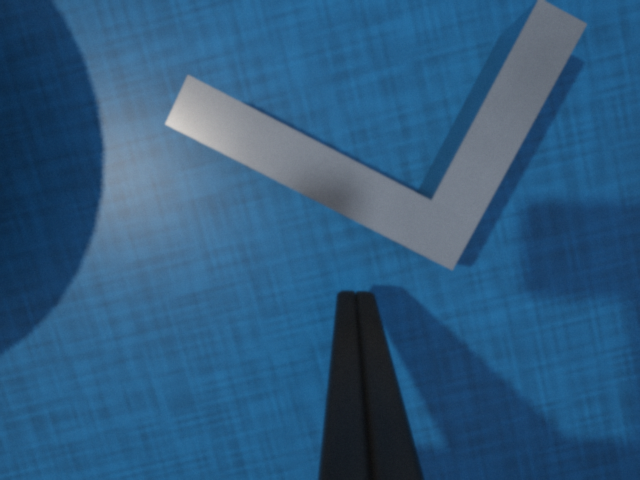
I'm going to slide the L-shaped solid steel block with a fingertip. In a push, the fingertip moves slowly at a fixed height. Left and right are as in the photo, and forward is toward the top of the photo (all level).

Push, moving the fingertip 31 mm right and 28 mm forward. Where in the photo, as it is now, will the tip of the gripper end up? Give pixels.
[453, 207]

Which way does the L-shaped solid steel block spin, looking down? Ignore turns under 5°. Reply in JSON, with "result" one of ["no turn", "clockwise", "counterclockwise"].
{"result": "counterclockwise"}

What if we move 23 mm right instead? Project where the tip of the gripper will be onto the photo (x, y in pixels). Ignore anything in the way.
[427, 295]
